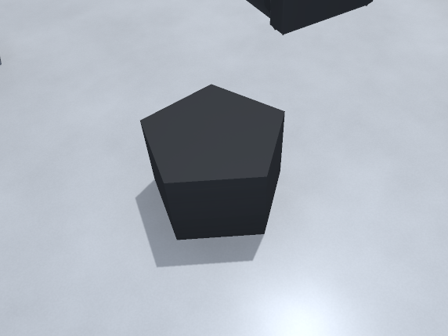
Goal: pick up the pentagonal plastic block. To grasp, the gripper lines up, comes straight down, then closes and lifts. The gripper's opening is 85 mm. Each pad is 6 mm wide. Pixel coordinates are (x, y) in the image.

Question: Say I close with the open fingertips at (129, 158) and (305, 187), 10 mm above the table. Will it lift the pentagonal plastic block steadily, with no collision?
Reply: Yes
